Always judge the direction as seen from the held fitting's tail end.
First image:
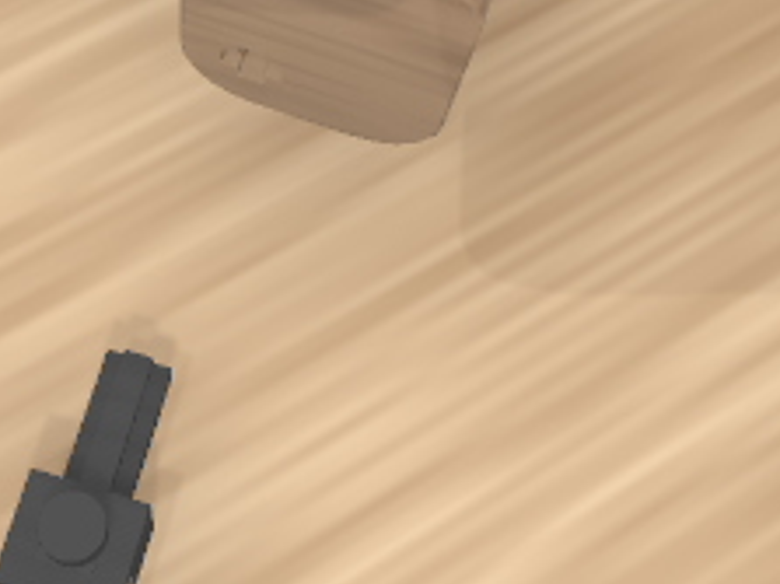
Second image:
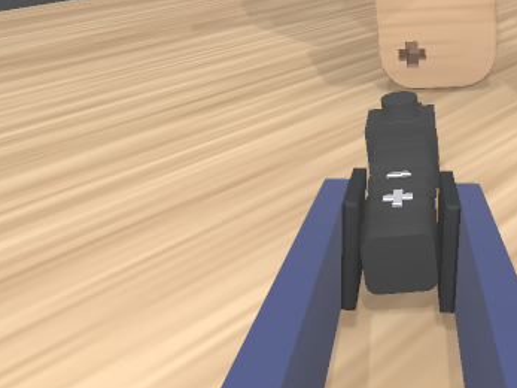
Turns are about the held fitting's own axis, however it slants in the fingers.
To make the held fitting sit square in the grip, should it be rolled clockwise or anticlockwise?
clockwise
